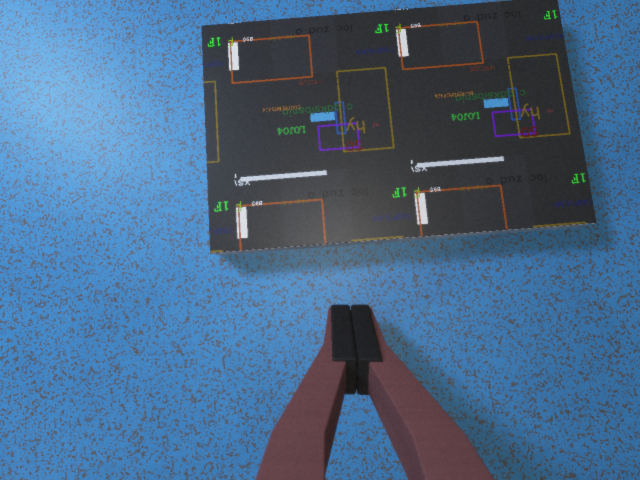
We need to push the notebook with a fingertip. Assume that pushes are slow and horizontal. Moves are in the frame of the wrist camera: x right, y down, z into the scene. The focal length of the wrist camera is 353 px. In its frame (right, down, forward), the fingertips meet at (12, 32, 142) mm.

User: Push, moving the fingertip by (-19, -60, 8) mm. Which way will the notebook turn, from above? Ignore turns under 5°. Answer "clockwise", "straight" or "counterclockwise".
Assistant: clockwise
